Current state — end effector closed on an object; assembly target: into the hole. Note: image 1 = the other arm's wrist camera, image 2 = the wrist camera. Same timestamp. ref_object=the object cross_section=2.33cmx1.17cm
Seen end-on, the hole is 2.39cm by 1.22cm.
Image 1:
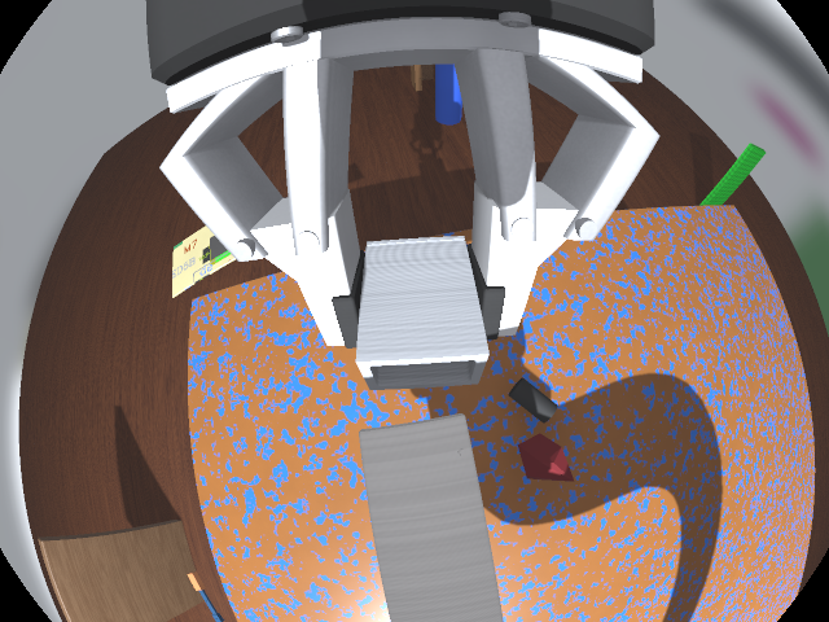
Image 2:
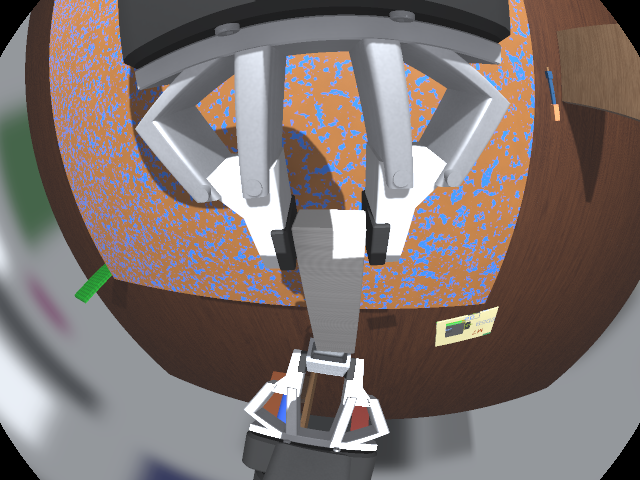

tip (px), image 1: x=412, y=425
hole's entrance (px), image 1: x=423, y=374
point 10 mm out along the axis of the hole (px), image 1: x=425, y=415
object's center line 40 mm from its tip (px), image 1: x=441, y=586
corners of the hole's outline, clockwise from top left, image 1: x=368, y=366, x=476, y=359, x=470, y=381, x=377, y=386
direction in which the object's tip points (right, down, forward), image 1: [-0.16, -0.86, 0.49]
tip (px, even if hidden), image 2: x=336, y=344
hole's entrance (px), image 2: x=329, y=352
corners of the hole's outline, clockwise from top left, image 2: x=313, y=341, x=348, y=346, x=346, y=363, x=310, y=358
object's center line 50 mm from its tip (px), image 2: x=334, y=298
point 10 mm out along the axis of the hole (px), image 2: x=330, y=348
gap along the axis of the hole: 11.4 mm
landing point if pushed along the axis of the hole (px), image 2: x=334, y=348
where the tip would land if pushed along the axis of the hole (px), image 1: x=411, y=380
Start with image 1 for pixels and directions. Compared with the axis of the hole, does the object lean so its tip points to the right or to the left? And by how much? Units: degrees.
left, 6.7°
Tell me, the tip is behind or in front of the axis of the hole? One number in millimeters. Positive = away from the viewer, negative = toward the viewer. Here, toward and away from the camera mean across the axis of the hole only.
3.3
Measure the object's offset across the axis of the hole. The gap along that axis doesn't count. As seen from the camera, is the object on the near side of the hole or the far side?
far
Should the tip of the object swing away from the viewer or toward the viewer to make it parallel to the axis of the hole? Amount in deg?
away, 6.4°
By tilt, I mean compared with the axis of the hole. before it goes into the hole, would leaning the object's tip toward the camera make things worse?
yes
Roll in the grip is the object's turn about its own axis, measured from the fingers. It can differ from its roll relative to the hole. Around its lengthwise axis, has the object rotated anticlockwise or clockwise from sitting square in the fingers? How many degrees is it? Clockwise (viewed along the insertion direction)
clockwise, 8.3°
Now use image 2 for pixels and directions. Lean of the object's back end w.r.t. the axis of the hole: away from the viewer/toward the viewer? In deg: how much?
away, 5.9°
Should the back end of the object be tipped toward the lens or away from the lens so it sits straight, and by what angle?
Toward the lens, 5.9°
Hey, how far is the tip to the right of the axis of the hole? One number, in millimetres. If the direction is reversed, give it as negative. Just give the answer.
2.8
